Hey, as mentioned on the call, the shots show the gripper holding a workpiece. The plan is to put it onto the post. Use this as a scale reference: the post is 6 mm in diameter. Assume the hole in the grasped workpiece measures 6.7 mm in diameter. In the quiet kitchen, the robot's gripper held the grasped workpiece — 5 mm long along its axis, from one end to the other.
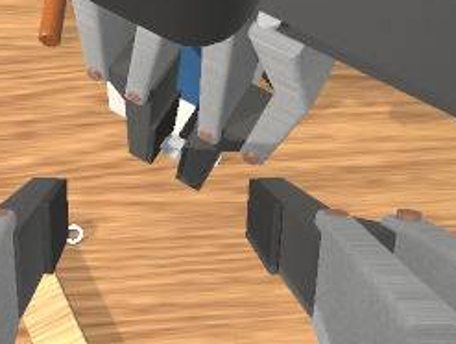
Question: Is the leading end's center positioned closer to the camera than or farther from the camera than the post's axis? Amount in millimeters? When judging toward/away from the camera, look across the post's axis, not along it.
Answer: Closer, 6.3 mm

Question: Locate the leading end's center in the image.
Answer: [178, 143]

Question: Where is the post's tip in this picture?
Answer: [184, 137]

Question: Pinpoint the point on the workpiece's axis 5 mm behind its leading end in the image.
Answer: [172, 152]

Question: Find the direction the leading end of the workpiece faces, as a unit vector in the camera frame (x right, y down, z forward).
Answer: [0.50, -0.77, 0.40]

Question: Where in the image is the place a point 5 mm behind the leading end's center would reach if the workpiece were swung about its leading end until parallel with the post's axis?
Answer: [172, 153]

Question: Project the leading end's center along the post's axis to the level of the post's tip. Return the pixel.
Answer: [186, 130]

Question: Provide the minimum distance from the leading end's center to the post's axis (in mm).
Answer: 6.3 mm
